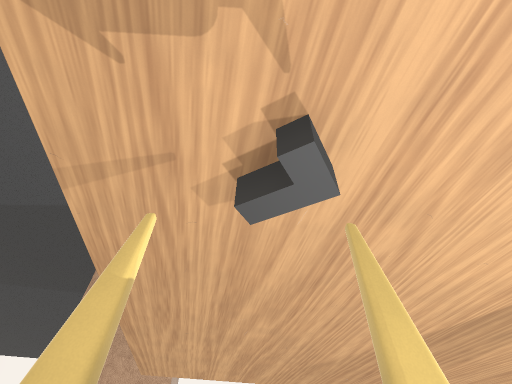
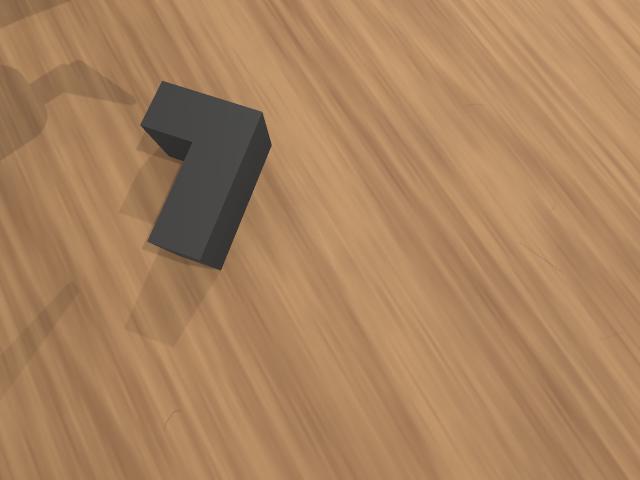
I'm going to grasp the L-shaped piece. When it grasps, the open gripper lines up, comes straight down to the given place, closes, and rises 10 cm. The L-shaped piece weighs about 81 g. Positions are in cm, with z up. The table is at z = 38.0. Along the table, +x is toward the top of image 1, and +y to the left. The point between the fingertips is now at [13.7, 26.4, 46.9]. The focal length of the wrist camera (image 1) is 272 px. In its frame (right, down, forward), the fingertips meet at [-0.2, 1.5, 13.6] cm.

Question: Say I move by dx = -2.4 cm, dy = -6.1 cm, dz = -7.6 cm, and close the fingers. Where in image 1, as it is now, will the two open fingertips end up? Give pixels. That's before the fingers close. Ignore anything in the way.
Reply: [273, 161] and [399, 168]

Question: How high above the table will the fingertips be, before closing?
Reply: 1.4 cm

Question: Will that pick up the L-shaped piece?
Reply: Yes
